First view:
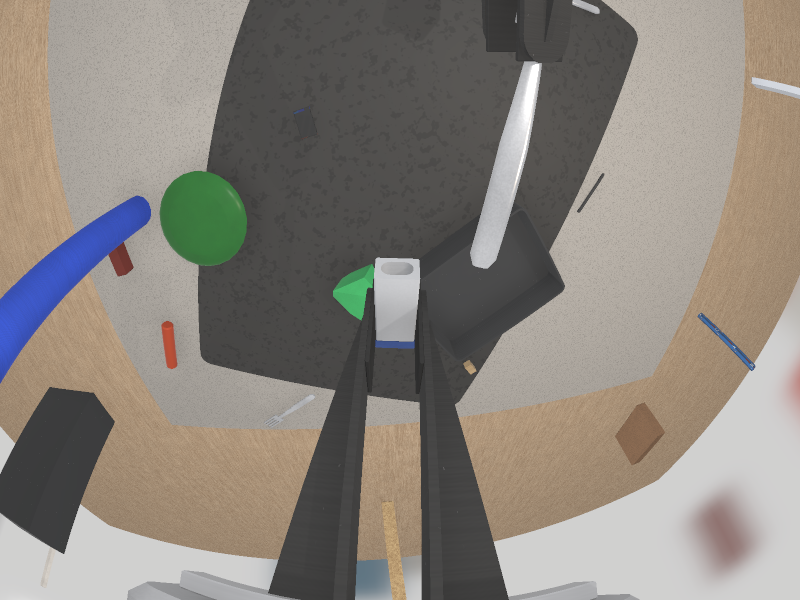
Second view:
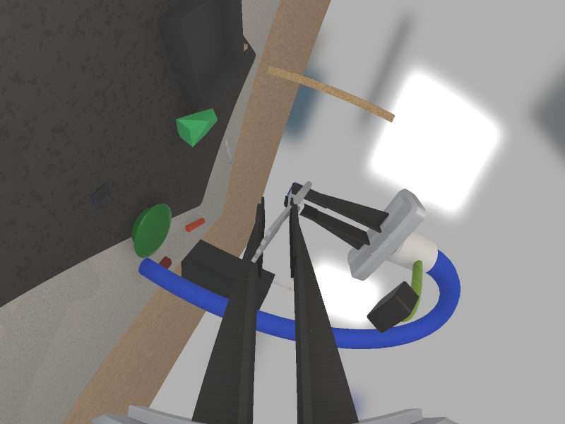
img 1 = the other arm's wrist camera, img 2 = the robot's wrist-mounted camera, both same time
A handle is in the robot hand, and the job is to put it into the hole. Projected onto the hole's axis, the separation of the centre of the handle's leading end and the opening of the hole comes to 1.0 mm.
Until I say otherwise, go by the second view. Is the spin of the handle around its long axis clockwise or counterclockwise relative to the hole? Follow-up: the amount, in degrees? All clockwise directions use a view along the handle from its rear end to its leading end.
0 degrees
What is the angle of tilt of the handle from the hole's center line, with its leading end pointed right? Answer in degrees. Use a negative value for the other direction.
+11
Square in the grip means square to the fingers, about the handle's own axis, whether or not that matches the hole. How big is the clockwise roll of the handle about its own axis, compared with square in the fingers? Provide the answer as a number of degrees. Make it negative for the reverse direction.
+26
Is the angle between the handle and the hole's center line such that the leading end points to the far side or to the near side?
far side
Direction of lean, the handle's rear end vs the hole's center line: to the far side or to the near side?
near side
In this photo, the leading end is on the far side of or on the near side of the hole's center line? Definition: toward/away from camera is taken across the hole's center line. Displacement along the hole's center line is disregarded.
near side
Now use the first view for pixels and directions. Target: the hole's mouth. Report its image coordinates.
(397, 268)
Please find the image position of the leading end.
(480, 266)
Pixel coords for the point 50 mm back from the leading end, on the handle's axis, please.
(516, 137)
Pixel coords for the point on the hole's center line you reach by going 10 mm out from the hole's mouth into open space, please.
(397, 246)
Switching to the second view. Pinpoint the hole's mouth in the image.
(295, 209)
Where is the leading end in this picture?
(308, 185)
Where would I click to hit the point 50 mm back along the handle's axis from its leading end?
(298, 199)
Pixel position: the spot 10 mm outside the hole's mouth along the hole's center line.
(295, 215)
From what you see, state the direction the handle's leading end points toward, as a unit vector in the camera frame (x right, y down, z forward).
[0.26, -0.31, 0.91]
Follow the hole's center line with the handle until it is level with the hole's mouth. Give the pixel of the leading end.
(308, 185)
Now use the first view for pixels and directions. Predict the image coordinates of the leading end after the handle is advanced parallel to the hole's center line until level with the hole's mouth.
(479, 268)
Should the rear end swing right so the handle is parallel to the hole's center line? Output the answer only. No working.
no
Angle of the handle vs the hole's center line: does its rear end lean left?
no
